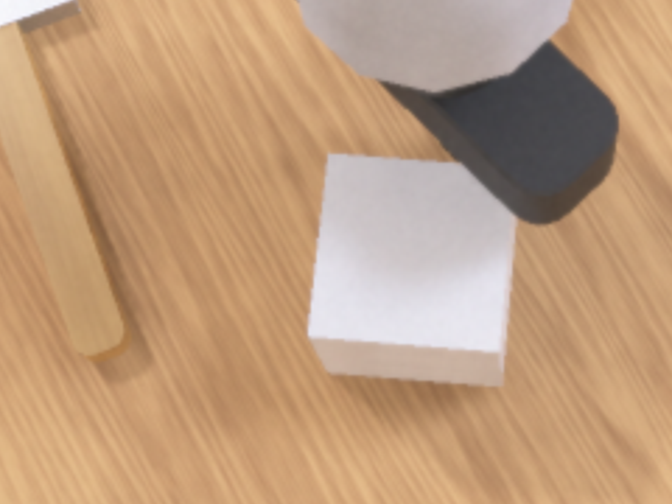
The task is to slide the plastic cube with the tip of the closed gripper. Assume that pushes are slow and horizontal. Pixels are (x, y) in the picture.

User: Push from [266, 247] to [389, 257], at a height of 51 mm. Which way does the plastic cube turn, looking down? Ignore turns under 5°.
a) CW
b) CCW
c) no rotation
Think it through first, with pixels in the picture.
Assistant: In the picture, it goes mostly right.
The center of mass is at [417, 274]. Projected to the push's height, it's at [414, 258].
The push's line passes through the center of mass.
Pushing right, through the center of mass, slides it with almost no turn.
Answer: c
